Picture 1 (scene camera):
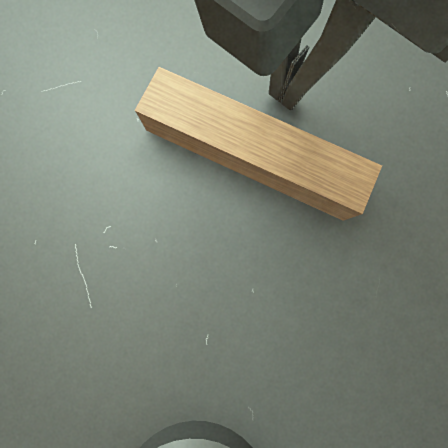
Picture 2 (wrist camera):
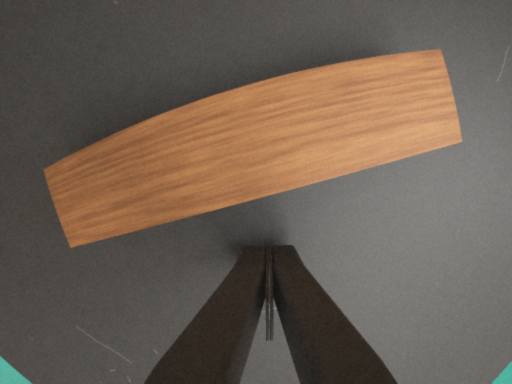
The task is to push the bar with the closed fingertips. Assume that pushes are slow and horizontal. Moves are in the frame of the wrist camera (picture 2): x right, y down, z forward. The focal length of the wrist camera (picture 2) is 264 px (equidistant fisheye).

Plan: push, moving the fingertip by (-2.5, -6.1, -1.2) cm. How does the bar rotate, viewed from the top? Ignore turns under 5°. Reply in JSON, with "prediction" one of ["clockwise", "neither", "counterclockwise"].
{"prediction": "clockwise"}

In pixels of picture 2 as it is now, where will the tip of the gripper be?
(200, 95)

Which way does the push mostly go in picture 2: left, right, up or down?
up

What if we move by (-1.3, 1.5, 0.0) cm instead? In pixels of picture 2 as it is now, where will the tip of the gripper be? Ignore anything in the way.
(236, 297)

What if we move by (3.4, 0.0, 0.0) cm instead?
(351, 258)

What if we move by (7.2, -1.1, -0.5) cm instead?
(435, 230)
